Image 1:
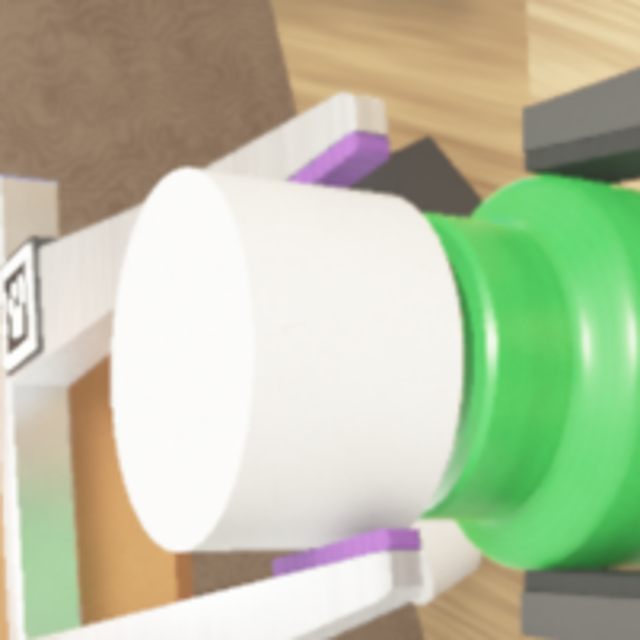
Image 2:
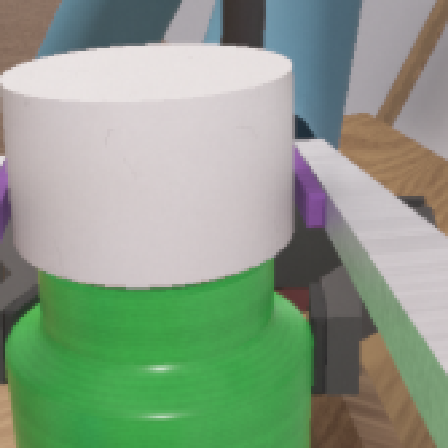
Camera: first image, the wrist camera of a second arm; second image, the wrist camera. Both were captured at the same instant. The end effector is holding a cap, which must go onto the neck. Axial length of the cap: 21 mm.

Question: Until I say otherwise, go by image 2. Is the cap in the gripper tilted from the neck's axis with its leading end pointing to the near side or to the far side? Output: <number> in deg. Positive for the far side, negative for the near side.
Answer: 0.0

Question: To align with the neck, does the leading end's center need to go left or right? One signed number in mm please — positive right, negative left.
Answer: 0.0

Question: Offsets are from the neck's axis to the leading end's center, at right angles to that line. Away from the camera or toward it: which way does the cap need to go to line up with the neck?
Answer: away

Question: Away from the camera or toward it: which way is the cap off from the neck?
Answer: toward
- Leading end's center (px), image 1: (372, 372)
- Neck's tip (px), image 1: (408, 368)
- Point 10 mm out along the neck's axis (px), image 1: (317, 363)
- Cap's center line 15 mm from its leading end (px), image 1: (231, 365)
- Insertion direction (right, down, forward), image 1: [0.83, -0.01, 0.56]
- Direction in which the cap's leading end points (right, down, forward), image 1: [0.83, -0.01, 0.56]
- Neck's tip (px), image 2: (154, 243)
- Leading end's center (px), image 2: (153, 230)
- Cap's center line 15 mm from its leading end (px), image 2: (148, 113)
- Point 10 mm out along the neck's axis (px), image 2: (150, 169)
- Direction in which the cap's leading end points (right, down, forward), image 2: [0.06, 0.98, 0.17]
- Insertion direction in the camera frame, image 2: [0.06, 0.98, 0.17]
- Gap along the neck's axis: 2.7 mm
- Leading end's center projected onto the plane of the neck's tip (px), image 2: (154, 250)
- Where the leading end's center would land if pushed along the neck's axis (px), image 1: (396, 374)
